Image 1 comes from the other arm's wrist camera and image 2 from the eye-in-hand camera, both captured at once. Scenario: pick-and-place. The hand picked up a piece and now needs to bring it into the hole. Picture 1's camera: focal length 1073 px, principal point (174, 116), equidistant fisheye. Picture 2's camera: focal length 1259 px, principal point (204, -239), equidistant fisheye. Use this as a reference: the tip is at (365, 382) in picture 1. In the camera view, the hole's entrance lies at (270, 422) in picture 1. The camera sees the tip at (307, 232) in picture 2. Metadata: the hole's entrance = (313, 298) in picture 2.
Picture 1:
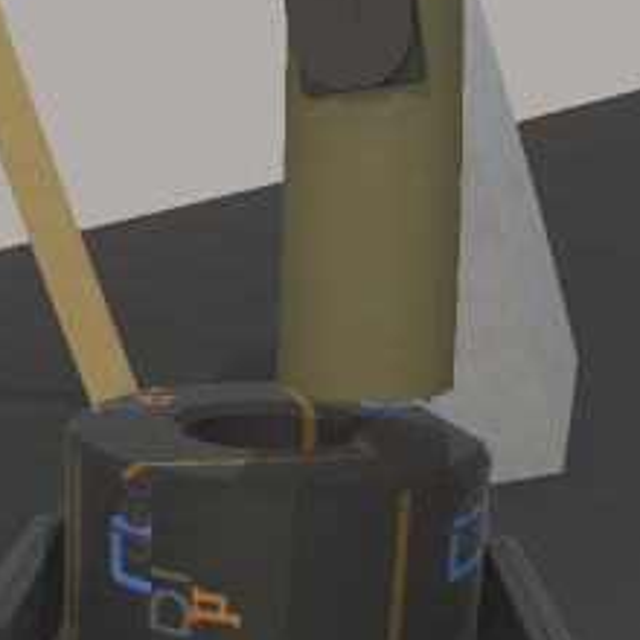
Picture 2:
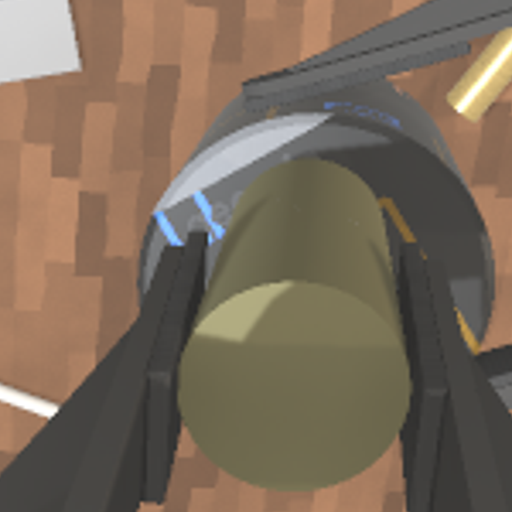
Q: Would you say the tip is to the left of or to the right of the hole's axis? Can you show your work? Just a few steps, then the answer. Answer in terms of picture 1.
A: Tip at (365, 382), hole at (270, 422)
Gap along the axis ≈ 6.1 mm
Pushed straight in, it lands at (362, 429)
Its miss has a component of 93.0 px right
Scale that way ≈ 7.86 px/mm
Offset = 93.0 / 7.86 = 11.8 mm
=> Right

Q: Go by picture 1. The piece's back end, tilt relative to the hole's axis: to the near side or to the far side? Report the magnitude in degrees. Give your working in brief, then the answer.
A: If it were straight, the piece would be seen about 78° from end-on
It's seen about 78° from end-on
Its back end leans 78 - 78 = 0°
=> 0°

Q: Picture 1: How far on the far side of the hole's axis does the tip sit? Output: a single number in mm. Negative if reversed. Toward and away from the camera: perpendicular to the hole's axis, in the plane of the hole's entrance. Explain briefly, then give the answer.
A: Picture 1: tip at (365, 382), hole at (270, 422)
Picture 2: tip at (307, 232), hole at (313, 298)
Let g be the gap along the axis, d the offset away from picture 1's camera, and s the offset to the right in picture 1
s ≈ 11.8 mm
In picture 1 it looks 5.4 mm out along the axis: 0.97 g + 0.24 d - 0.01 s = 5.4
In picture 2 it looks -1.7 mm across the axis (right is positive): -0.96 d - 0.28 s = -1.7
Solving: g = 6.1 mm, d = -1.7 mm
=> -1.7

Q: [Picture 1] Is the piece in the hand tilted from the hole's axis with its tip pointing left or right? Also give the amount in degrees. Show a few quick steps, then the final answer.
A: Tip at (365, 382)
30 mm back along its center line: (373, 143)
If it were straight, that would be at (373, 143)
The difference has a component of 0.4 px left
At about 8.04 px/mm, that's 0.4 / 8.04 = 0.0 mm
Its back end leans asin(0.0 / 30) = 0° that way
=> 0°
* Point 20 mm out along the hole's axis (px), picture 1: (275, 269)
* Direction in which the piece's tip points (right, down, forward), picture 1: [-0.02, 1.00, -0.03]
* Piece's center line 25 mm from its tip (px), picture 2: (303, 279)
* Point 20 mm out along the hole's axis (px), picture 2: (310, 339)
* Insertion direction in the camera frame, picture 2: [0.11, 0.13, 0.99]
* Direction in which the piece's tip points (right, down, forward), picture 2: [0.10, 0.13, 0.99]
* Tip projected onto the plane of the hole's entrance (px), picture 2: (308, 223)

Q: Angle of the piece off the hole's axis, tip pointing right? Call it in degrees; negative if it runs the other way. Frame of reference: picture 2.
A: 0

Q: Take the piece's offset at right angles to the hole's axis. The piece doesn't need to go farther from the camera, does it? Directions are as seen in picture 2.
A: Yes, it does.
